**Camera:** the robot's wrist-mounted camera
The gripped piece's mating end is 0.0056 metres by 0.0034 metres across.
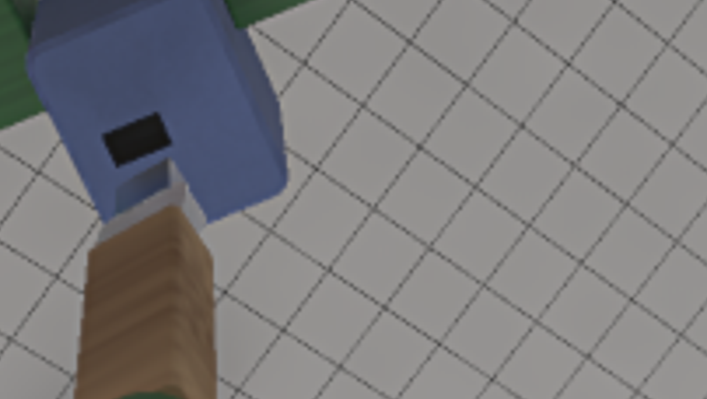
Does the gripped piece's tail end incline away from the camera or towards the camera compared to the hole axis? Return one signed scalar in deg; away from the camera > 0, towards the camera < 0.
0
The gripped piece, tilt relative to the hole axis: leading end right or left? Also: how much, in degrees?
0°
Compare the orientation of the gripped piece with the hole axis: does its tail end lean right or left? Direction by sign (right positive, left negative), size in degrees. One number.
0
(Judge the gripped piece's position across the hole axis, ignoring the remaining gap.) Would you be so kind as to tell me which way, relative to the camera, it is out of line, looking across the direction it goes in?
Away from the camera
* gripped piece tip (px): (153, 180)
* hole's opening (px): (137, 139)
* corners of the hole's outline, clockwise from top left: (100, 135), (157, 111), (173, 144), (116, 168)
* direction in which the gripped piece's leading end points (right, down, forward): [-0.02, -0.44, 0.90]
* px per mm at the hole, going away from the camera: 10.1
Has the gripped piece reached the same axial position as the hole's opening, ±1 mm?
no
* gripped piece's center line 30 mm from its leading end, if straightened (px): (148, 334)
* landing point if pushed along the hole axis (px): (153, 159)
